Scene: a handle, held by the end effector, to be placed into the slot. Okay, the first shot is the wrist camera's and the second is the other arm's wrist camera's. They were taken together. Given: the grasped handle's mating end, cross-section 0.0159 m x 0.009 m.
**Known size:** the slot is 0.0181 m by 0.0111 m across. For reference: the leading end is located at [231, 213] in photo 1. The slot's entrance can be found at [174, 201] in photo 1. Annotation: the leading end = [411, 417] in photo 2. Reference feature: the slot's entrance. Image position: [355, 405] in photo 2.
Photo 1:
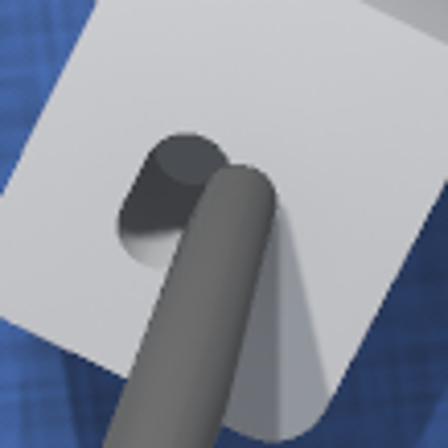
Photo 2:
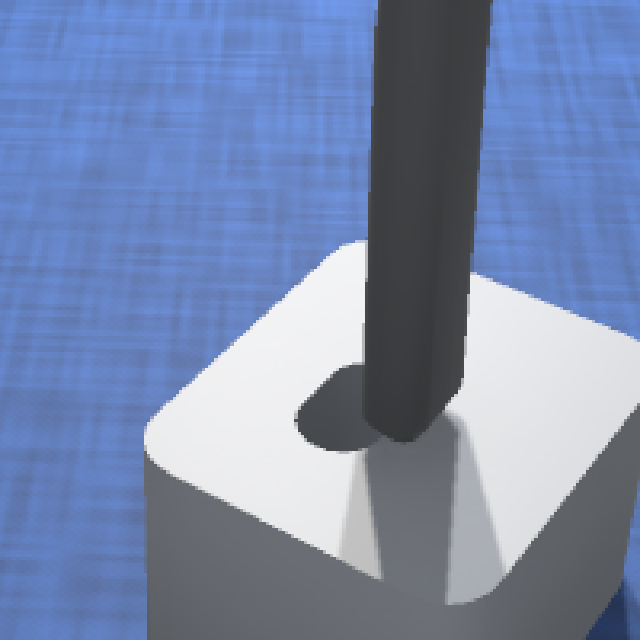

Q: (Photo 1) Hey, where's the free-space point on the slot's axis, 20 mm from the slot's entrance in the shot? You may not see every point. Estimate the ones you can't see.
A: [153, 256]
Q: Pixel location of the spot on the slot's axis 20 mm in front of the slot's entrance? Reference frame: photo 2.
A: [362, 278]
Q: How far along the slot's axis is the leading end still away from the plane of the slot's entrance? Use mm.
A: 0.3 mm
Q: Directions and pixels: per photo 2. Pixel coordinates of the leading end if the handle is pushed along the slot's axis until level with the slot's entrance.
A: [410, 419]
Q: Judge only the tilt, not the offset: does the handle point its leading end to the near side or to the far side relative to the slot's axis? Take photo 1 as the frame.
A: Near side
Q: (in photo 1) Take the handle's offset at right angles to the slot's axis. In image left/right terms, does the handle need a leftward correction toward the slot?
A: Yes
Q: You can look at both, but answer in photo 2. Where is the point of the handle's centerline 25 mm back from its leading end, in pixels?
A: [420, 258]
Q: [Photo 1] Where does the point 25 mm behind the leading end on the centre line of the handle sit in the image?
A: [206, 291]
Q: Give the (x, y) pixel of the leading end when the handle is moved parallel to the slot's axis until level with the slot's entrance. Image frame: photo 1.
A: [231, 212]
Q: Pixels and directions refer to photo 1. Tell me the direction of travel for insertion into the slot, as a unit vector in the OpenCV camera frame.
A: [0.01, -0.14, 0.99]
